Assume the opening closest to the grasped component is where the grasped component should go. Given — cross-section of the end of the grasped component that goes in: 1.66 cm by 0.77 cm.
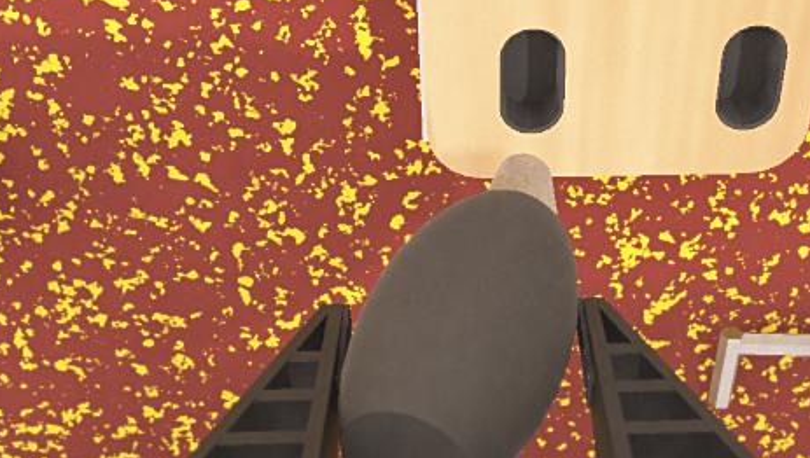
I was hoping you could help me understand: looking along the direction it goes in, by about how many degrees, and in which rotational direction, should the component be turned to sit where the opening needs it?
9° clockwise
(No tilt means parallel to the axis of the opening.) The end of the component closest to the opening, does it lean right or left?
It leans right.
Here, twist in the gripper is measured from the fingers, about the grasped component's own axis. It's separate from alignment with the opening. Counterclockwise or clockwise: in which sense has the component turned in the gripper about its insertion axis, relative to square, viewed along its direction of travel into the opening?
Counterclockwise
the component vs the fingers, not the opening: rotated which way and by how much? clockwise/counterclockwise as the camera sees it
counterclockwise, 9°
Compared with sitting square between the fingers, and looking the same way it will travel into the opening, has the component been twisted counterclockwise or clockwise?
counterclockwise
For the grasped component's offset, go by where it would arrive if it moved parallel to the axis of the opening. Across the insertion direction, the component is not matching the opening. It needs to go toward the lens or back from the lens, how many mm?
Toward the lens, 2.2 mm.
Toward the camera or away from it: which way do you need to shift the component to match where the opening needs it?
Toward
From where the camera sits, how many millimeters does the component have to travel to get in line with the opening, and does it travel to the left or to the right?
2.3 mm, to the right
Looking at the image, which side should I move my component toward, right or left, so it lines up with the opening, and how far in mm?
Right, 2.3 mm
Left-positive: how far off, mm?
2.3 mm
